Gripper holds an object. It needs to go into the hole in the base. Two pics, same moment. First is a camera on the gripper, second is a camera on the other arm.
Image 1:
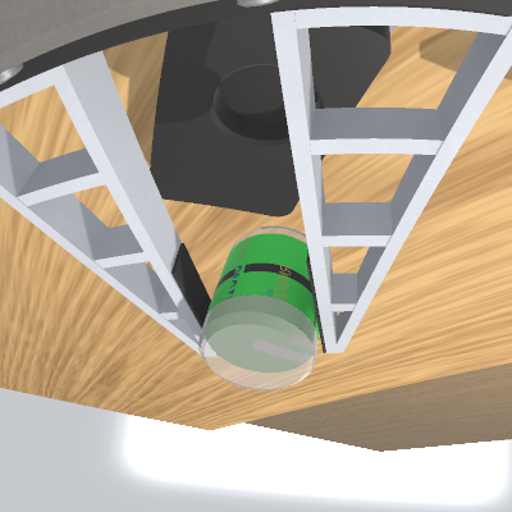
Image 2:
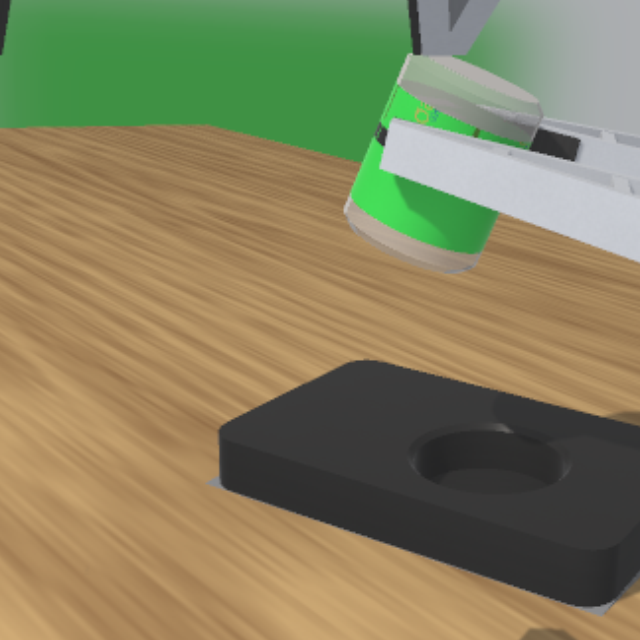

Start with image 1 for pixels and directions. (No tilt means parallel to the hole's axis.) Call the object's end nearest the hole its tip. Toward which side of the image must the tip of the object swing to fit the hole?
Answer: Left

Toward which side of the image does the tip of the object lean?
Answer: Right

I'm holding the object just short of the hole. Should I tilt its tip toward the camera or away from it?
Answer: Toward the camera.

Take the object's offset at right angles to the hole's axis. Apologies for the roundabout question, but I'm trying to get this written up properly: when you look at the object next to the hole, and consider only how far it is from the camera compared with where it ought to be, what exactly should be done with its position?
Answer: Move it closer to the camera

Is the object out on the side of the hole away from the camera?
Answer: Yes

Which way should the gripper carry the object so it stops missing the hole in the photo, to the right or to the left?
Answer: It should carry it to the left.
